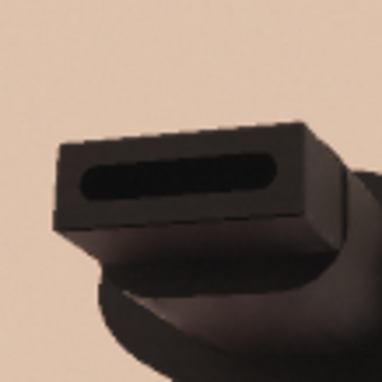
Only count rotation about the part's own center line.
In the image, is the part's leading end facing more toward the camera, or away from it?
toward

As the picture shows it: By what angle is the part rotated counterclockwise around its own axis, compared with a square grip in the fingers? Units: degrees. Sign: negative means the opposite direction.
+21
